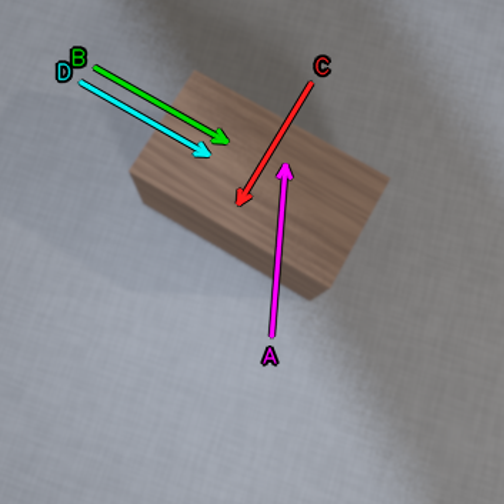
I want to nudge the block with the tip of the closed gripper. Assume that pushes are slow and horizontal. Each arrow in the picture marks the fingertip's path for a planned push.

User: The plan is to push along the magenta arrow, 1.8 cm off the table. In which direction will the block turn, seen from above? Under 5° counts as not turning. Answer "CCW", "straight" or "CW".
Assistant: CCW
